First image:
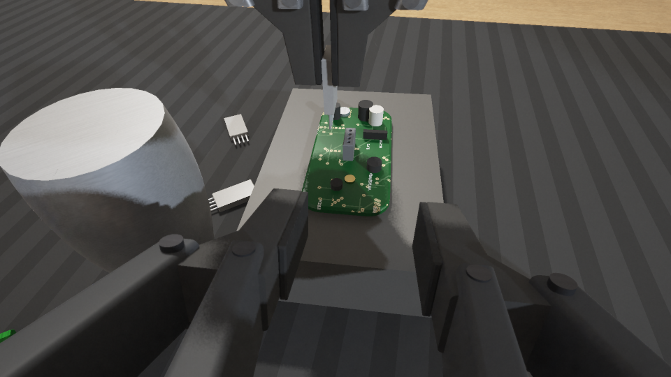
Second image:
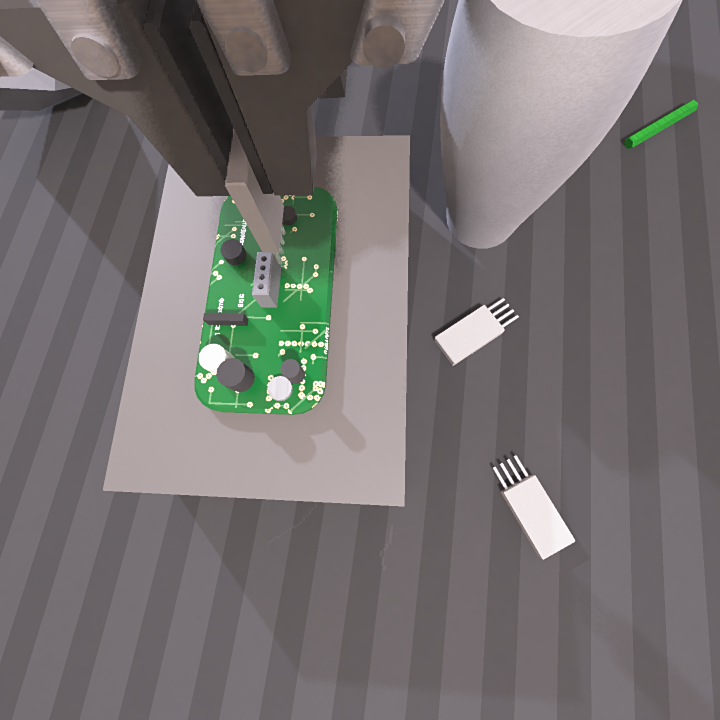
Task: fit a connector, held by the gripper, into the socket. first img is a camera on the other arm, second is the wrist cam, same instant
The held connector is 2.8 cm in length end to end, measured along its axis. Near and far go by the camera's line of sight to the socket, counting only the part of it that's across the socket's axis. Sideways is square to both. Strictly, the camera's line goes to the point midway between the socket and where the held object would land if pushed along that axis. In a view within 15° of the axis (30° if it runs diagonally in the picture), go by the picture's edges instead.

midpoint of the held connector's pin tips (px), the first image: (331, 122)
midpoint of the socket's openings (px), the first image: (349, 136)
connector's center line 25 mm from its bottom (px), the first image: (329, 62)
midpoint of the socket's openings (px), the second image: (262, 272)
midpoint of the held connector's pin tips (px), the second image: (282, 247)
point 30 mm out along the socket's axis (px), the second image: (212, 192)
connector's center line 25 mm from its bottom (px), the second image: (246, 170)
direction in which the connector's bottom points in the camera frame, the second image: [0.06, 0.26, 0.96]
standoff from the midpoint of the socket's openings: 7.8 mm
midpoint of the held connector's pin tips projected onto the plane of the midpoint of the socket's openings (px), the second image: (290, 264)
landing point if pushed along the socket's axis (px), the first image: (332, 138)

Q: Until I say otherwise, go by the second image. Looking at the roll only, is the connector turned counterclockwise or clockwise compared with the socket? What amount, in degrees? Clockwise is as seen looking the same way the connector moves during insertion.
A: 0°
